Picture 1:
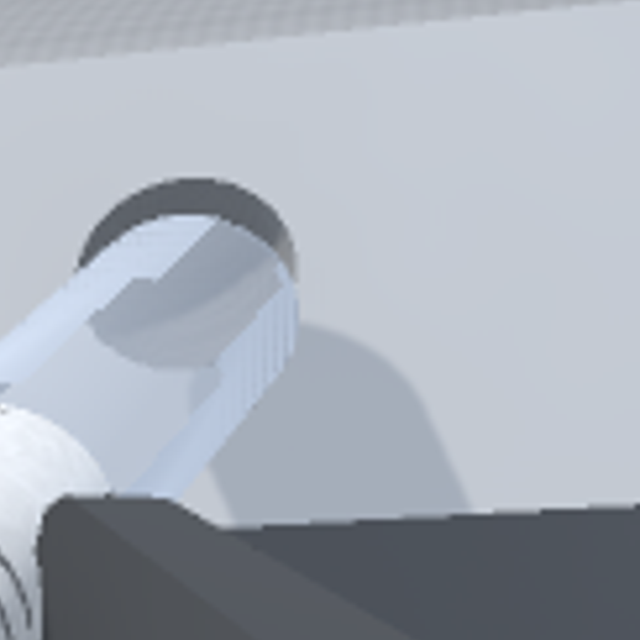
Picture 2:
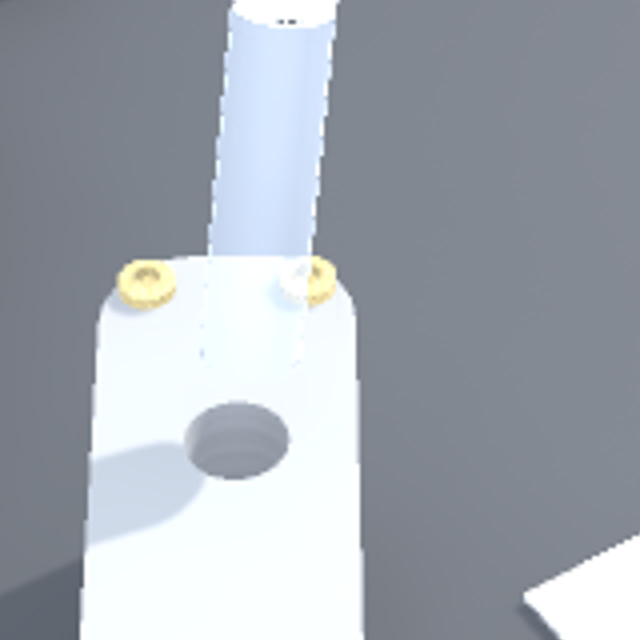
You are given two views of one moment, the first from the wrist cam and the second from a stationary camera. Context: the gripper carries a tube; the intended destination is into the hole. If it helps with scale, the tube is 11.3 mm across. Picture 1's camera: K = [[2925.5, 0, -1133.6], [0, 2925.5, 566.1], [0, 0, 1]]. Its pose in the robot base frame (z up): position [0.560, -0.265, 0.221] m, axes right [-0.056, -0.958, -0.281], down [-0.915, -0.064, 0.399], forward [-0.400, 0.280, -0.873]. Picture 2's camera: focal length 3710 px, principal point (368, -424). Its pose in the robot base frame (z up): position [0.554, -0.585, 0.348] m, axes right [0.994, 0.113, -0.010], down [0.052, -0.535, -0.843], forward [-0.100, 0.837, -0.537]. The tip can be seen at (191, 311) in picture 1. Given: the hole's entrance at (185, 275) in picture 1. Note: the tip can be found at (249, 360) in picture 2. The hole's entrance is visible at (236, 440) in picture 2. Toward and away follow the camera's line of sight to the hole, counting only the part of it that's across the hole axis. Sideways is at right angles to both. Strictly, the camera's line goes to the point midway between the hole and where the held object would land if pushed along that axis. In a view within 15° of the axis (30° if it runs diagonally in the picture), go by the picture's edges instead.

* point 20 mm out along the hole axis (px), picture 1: (227, 393)
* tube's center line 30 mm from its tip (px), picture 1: (53, 454)
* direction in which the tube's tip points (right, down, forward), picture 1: [0.57, -0.29, 0.77]
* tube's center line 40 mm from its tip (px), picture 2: (281, 24)
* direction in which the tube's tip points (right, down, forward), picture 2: [-0.10, 0.96, 0.26]
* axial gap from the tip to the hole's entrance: 0.0114 m
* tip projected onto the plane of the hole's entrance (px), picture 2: (251, 434)
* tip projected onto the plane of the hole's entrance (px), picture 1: (169, 249)
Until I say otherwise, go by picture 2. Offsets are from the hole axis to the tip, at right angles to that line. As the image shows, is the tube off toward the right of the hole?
Yes
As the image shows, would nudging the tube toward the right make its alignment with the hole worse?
Yes
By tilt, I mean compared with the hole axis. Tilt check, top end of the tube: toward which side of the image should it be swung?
Left
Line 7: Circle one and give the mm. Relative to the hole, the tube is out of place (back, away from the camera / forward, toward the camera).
Back, away from the camera, 0.8 mm
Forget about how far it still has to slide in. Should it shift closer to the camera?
Yes
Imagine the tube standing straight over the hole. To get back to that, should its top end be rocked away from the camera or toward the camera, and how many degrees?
Toward the camera, 17 degrees.
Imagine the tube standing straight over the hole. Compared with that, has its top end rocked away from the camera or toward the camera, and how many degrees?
Away from the camera, 17 degrees.
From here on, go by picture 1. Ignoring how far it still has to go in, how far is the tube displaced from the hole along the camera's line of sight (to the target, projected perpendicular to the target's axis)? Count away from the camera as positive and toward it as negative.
-1.9 mm
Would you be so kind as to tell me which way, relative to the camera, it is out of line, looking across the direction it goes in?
Toward the camera
